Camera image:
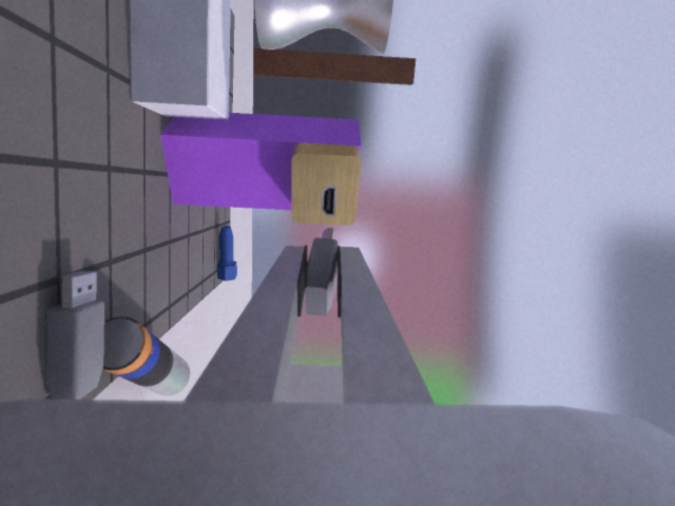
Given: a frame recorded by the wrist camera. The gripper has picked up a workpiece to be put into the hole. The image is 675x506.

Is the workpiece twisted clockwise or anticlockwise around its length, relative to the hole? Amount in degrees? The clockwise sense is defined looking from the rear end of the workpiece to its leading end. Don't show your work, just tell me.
2° anticlockwise
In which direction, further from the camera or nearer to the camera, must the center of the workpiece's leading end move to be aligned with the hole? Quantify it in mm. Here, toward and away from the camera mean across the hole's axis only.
5 mm further
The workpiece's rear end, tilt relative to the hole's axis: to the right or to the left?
left
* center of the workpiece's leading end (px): (328, 241)
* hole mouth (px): (328, 201)
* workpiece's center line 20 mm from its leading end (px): (321, 273)
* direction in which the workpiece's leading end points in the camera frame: [0.10, -0.61, 0.79]
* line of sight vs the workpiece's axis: 37°
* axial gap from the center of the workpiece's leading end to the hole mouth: 39 mm
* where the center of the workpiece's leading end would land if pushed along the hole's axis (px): (329, 192)
